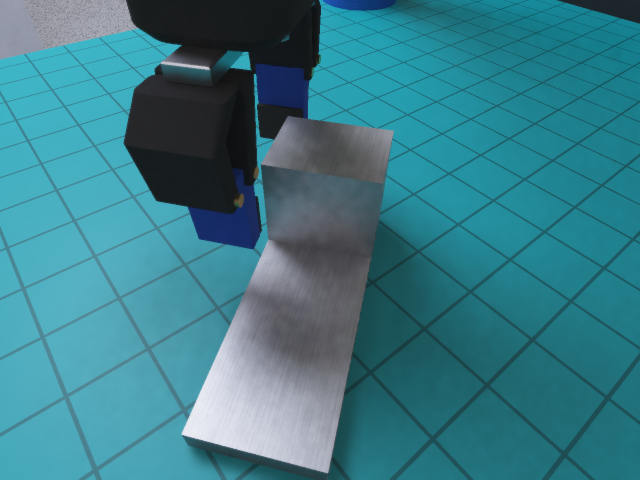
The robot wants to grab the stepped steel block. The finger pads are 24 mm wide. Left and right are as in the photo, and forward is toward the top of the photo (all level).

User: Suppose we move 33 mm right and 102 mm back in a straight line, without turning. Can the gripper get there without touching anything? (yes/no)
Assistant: no
